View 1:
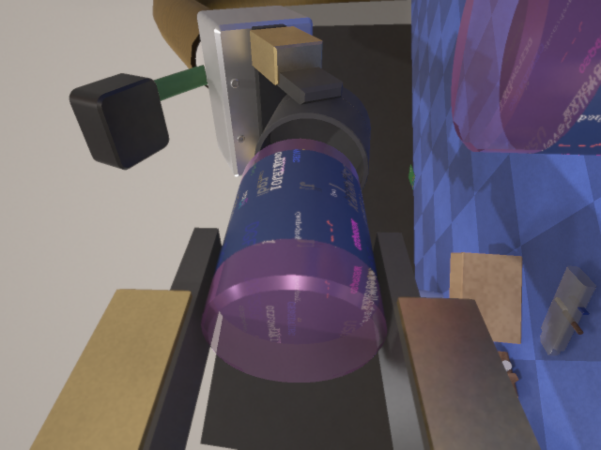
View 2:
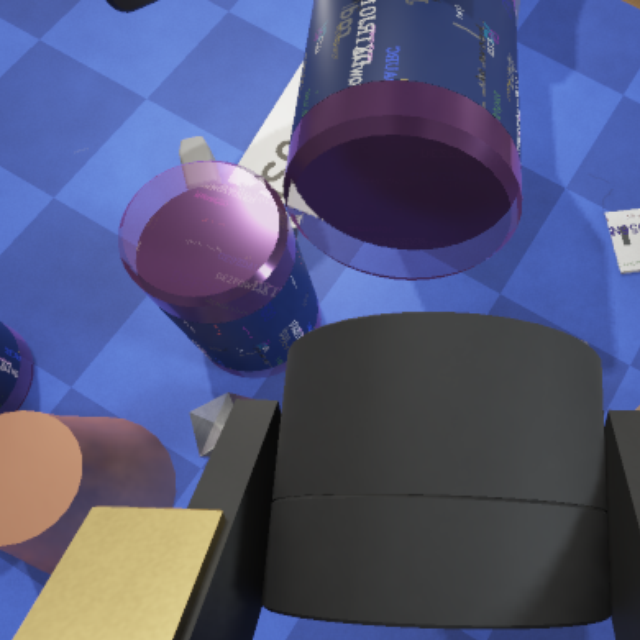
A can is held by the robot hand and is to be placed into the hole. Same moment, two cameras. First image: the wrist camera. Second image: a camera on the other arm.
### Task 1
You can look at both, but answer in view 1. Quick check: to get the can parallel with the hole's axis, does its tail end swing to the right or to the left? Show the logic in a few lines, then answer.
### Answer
Leading end at (300, 189)
50 mm back along its center line: (295, 297)
If it were straight, that would be at (268, 295)
The difference has a component of 26.6 px to the right
At about 3.72 px/mm, that's 26.6 / 3.72 = 7.2 mm
Its tail end leans asin(7.2 / 50) = 8° that way, so its leading end points to the left
Answer: left
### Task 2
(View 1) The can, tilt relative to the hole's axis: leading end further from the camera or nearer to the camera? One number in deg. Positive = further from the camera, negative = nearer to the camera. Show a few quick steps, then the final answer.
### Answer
If it were straight, the can would be seen about 37° from end-on
It's seen about 35° from end-on
Its tail end leans 37 - 35 = 2° nearer to the camera, so its leading end points further from the camera
Answer: 2
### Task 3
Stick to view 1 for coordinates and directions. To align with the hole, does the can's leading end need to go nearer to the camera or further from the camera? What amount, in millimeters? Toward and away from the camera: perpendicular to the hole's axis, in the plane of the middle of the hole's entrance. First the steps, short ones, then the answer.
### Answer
View 1: leading end at (300, 189), hole at (310, 168)
View 2: leading end at (403, 219), hole at (444, 369)
Let g be the gap along the axis, d the offset away from view 1's camera, and s the offset to the right in view 1
s ≈ -1.4 mm
In view 1 it looks 8.6 mm out along the axis: 0.54 g + 0.84 d + 0.01 s = 8.6
In view 2 it looks 27.7 mm out along the axis: 0.96 g + 0.07 d - 0.28 s = 27.7
Solving: g = 29.1 mm, d = -8.4 mm
Answer: further, 8.4 mm
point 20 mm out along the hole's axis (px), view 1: (302, 194)
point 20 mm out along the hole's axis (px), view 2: (448, 264)
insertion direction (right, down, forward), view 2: [-0.03, 0.96, -0.26]
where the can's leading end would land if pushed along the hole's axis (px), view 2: (395, 368)
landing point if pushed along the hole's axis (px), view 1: (311, 152)
